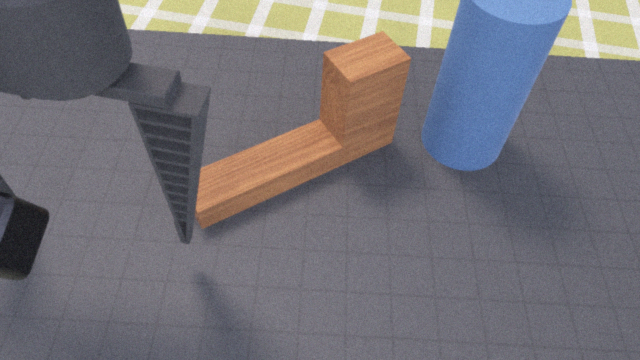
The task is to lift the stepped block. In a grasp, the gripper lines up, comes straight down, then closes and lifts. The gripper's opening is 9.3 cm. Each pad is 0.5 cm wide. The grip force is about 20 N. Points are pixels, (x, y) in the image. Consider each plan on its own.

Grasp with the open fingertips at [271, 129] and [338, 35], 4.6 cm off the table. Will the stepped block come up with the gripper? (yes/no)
no

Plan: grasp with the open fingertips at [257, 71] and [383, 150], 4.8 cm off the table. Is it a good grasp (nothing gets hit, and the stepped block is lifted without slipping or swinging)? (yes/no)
no

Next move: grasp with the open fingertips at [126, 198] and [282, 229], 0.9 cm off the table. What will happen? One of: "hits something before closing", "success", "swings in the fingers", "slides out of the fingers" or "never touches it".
slides out of the fingers

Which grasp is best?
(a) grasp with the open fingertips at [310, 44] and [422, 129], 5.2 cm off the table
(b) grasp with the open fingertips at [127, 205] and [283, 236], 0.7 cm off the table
(a)
